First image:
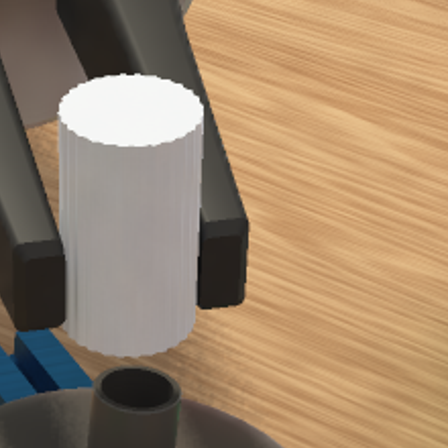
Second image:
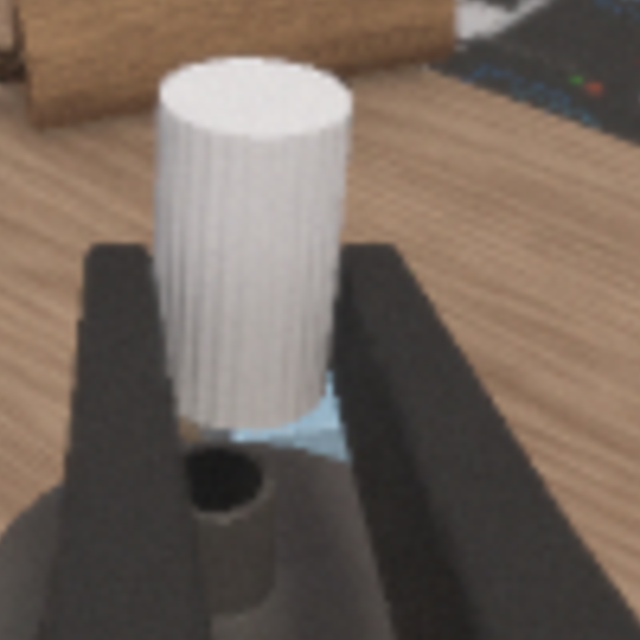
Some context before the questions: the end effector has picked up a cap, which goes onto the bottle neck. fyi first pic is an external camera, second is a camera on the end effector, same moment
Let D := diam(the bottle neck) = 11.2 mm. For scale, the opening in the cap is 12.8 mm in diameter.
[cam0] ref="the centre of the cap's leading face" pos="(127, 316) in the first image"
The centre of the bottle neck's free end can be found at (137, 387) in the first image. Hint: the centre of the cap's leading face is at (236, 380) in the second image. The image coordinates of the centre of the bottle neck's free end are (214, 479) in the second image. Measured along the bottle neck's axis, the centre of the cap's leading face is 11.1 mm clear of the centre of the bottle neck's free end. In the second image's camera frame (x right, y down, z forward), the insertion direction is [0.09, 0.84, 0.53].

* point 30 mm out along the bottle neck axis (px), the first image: (160, 173)
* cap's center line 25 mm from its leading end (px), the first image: (130, 140)
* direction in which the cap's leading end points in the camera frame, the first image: [0.02, 0.83, 0.56]
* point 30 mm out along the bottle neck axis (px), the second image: (202, 217)
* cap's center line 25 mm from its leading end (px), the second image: (252, 138)
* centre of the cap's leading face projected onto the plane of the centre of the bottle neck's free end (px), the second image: (239, 471)
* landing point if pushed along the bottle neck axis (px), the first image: (119, 392)
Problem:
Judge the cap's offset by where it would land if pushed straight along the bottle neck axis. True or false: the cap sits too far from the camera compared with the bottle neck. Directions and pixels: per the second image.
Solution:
True
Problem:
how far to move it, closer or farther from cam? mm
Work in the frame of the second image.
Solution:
closer, 1 mm
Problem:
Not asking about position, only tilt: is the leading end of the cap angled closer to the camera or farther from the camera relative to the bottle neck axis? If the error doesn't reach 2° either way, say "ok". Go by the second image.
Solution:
closer
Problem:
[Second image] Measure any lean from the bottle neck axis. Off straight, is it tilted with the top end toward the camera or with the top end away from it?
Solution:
Top away
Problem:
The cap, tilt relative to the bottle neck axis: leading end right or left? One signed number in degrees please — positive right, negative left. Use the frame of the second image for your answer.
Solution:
-5
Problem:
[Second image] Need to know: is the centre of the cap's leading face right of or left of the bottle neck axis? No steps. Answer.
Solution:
right
